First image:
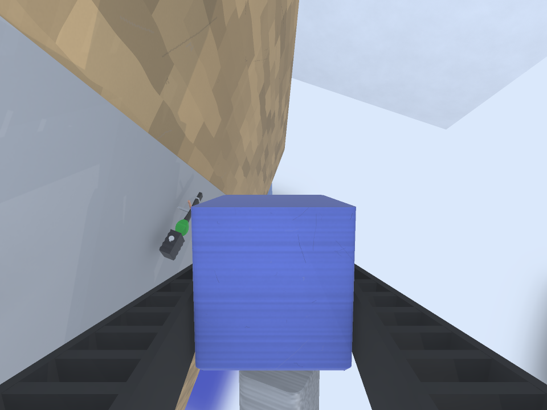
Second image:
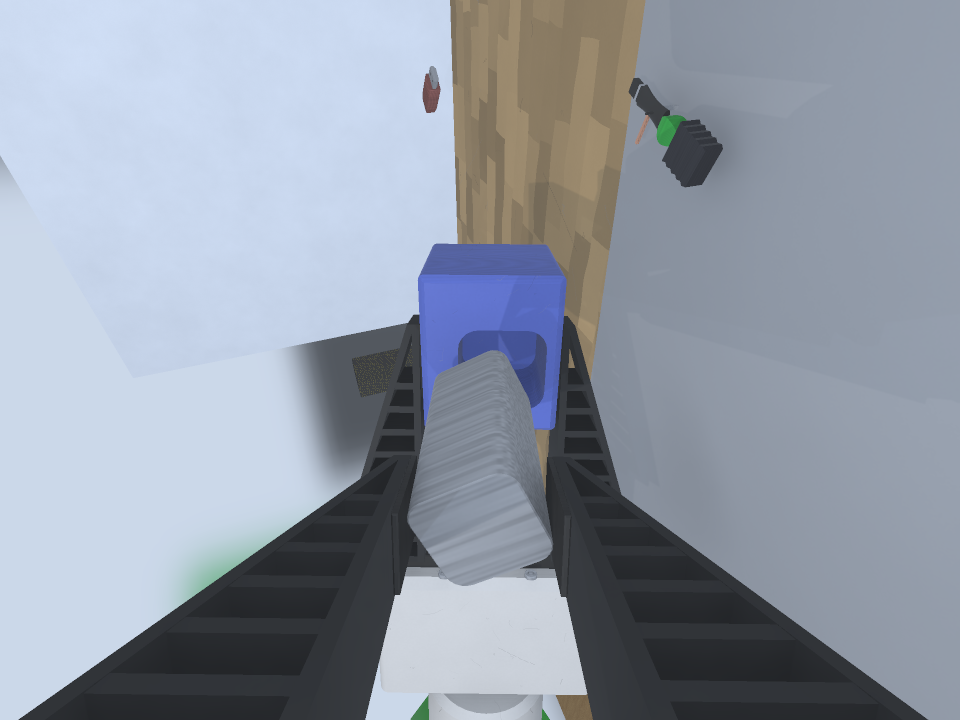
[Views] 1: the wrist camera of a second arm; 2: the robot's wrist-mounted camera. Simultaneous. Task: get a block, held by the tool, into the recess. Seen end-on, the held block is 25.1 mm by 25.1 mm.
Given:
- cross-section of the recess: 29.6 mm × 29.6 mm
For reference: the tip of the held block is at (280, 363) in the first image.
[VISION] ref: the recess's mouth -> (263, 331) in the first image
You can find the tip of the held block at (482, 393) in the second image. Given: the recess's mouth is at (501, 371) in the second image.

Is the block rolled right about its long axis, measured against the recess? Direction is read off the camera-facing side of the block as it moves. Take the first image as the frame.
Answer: No
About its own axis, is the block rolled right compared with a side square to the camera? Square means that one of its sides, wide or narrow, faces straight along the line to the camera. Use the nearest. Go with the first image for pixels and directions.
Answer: No
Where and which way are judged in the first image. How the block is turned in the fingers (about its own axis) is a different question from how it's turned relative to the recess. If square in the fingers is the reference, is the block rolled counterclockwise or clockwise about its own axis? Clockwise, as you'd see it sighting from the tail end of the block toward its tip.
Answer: Counterclockwise
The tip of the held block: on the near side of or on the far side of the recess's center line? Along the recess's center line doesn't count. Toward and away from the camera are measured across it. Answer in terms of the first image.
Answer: Near side
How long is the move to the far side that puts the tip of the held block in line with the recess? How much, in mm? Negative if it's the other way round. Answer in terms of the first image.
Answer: 2.5
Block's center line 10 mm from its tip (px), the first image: (280, 387)
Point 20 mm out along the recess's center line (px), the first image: (263, 380)
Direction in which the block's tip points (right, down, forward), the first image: [0.00, -1.00, -0.10]
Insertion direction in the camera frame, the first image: [0.00, -1.00, -0.10]
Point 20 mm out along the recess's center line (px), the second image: (503, 400)
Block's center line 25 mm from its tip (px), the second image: (482, 436)
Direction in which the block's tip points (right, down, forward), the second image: [0.01, -0.41, 0.91]
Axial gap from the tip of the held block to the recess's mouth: 11.2 mm
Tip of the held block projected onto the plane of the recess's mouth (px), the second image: (482, 377)
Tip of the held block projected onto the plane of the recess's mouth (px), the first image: (280, 334)
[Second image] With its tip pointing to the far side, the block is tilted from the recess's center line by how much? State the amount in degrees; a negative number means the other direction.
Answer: 0
